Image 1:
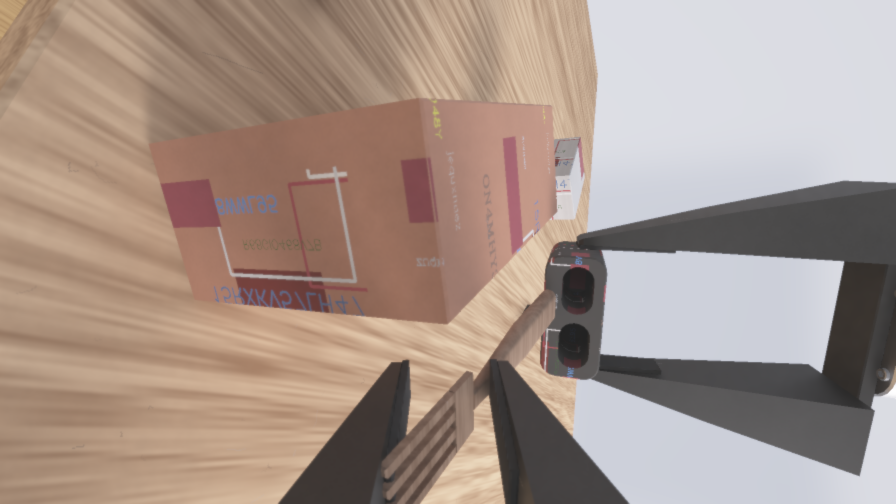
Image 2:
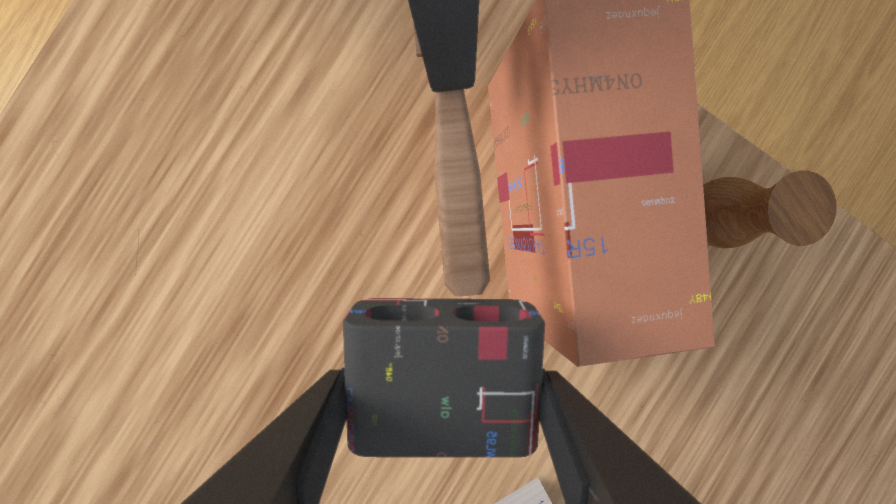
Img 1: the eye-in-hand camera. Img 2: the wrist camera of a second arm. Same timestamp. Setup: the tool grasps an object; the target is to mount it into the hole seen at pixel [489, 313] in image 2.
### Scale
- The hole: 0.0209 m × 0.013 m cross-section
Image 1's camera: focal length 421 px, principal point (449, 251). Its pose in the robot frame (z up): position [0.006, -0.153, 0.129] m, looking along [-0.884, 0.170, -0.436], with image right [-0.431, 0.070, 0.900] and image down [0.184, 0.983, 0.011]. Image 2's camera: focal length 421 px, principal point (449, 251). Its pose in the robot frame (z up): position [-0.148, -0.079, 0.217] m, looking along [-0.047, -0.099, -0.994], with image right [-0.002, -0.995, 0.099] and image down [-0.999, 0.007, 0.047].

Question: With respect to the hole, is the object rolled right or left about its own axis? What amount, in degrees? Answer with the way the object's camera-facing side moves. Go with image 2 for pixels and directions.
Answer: 0 degrees
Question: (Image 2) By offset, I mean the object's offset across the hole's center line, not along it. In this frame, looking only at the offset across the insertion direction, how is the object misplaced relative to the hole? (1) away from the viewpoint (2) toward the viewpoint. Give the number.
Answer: 1
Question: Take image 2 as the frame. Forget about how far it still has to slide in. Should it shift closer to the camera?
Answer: Yes
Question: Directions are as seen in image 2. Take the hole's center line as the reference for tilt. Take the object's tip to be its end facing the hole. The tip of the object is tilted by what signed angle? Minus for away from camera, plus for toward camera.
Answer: +12°
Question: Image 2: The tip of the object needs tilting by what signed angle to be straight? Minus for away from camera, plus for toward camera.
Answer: -12°
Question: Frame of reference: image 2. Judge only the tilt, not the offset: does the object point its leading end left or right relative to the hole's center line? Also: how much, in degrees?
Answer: right, 7 degrees
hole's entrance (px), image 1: (577, 291)
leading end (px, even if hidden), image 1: (550, 301)
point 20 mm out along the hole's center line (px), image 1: (577, 305)
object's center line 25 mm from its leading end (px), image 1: (531, 325)
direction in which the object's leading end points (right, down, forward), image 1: [0.49, -0.26, 0.83]
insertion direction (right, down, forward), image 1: [0.29, -0.18, 0.94]
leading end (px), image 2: (468, 295)
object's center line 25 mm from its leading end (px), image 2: (461, 214)
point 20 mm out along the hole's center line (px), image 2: (491, 243)
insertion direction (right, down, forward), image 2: [-0.01, 0.98, 0.19]
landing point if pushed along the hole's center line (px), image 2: (468, 301)
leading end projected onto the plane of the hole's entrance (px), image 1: (551, 300)
